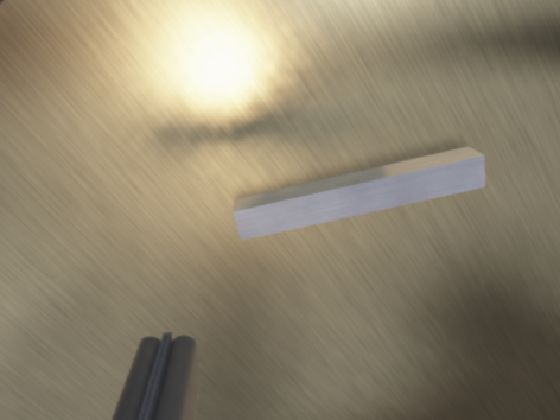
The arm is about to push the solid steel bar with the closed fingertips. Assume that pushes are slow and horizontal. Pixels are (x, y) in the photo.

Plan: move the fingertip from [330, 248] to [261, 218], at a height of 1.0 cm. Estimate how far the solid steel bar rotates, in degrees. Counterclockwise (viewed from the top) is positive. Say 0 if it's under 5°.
-11

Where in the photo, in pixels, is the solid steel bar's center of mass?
[354, 193]

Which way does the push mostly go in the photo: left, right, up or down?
left
